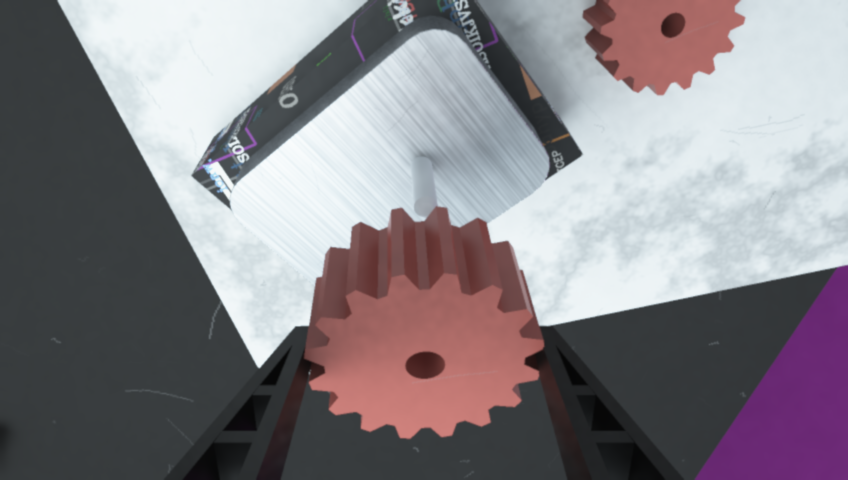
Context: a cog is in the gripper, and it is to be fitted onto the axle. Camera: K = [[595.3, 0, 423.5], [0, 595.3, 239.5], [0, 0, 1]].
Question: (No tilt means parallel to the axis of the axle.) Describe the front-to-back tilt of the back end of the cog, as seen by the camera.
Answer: Leaning away from the camera
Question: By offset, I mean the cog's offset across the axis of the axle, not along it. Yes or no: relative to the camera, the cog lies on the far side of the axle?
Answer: Yes
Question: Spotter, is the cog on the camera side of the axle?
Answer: No
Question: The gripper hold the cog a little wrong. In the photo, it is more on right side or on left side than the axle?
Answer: Left side
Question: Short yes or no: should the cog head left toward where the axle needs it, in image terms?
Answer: No
